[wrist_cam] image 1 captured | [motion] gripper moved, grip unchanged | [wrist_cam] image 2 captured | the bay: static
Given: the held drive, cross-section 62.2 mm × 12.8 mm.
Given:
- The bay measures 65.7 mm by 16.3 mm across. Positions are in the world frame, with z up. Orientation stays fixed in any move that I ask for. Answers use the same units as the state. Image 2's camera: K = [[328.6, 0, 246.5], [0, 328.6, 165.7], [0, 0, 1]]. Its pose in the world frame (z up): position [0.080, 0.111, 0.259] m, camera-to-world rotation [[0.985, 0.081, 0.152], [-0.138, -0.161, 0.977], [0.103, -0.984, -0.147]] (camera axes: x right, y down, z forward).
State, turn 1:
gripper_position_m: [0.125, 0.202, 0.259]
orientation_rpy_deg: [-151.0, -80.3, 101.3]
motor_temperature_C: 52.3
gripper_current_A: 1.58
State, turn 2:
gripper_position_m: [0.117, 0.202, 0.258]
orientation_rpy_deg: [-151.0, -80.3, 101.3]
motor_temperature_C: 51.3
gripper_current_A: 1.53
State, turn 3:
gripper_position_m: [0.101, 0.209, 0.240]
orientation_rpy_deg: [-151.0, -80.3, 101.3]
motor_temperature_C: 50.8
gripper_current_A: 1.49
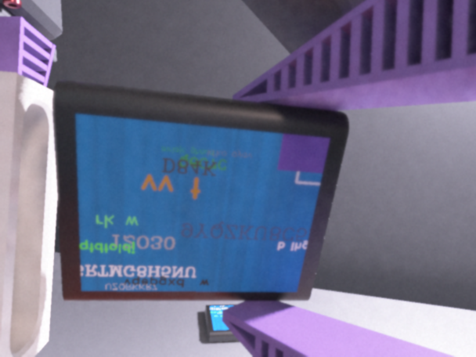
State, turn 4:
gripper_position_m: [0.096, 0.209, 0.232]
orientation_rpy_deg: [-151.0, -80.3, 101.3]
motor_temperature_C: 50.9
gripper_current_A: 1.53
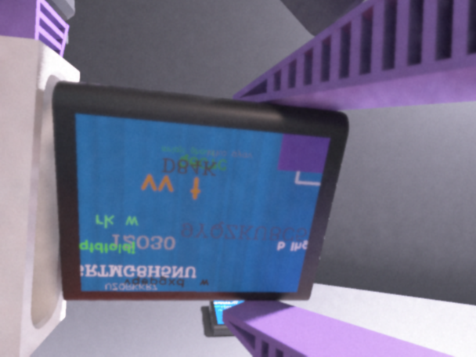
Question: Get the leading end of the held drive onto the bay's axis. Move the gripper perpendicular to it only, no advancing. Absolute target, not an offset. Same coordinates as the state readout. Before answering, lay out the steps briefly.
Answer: Now at [0.096, 0.209, 0.232]
Move by [0.000, 0.001, 0.000]
x: 0.096 + 0.000 = 0.096
y: 0.209 + 0.001 = 0.210
z: 0.232 + 0.000 = 0.232
=> [0.096, 0.210, 0.232]

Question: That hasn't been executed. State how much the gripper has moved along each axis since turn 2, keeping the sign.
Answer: [-0.021, 0.007, -0.026]
